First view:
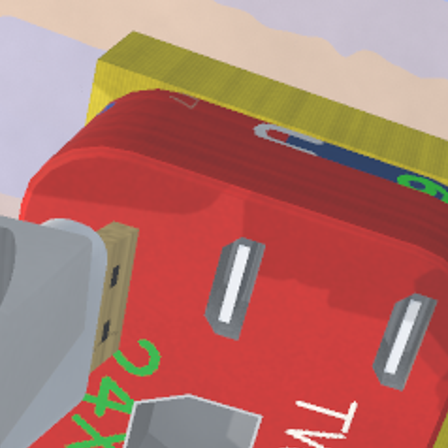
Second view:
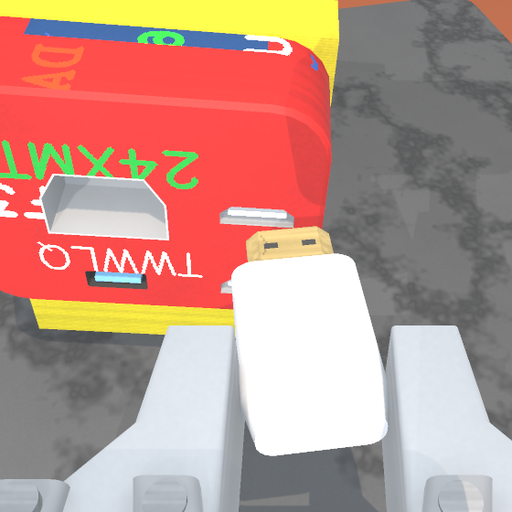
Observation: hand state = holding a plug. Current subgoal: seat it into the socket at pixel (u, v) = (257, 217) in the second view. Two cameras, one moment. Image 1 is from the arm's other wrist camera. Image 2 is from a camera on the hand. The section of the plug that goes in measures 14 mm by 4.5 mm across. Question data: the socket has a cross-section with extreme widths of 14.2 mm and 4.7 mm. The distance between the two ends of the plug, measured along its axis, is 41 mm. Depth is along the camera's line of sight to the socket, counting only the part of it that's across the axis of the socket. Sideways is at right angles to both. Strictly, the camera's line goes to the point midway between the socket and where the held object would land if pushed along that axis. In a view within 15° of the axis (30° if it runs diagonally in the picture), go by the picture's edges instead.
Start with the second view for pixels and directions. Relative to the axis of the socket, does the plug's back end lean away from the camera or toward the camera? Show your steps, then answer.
If it were straight, the plug would be seen about 47° from end-on
It's seen about 39° from end-on
Its back end leans 47 - 39 = 8° toward the camera, so its leading end points away from the camera
So: Toward
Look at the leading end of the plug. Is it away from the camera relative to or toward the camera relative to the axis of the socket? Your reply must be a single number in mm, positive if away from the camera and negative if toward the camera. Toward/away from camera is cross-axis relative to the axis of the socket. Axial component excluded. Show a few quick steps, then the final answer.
The second view: leading end at (287, 238), socket at (257, 217)
The first view: leading end at (109, 283), socket at (232, 287)
Let g be the gap along the axis, d the offset away from the second view's camera, and s the offset to the right in the second view
s ≈ 5.6 mm
In the second view it looks 3.2 mm out along the axis: 0.71 g + 0.7 d - 0.02 s = 3.2
In the first view it looks -11.3 mm across the axis (right is positive): 0.98 d - 0.17 s = -11.3
Solving: g = 15.1 mm, d = -10.6 mm
So: -10.6
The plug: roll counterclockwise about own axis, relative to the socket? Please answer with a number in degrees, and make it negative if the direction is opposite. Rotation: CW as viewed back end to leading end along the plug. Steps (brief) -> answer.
Across its leading end, its midline runs from (245, 242) to (328, 234)
Matched to the socket, that would run from (245, 239) to (328, 237)
So it's rolled about 5° counterclockwise
So: 5
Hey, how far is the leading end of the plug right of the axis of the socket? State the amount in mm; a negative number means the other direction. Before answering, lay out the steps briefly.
Leading end at (287, 238), socket at (257, 217)
Gap along the axis ≈ 15.1 mm
Pushed straight in, it lands at (289, 178)
Its miss has a component of 30.0 px right
Scale that way ≈ 5.36 px/mm
Offset = 30.0 / 5.36 = 5.6 mm
So: 5.6
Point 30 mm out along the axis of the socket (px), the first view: (154, 440)
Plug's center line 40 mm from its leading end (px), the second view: (321, 432)
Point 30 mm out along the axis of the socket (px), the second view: (248, 346)
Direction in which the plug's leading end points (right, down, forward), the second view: [-0.13, -0.64, 0.75]
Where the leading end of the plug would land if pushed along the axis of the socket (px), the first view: (154, 221)
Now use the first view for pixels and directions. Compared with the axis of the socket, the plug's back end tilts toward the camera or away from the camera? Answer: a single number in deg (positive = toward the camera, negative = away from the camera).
5
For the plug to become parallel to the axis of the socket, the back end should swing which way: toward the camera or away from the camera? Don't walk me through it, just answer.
Away
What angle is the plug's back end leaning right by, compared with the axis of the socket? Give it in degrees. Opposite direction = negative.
-10
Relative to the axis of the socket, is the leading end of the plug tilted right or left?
Right
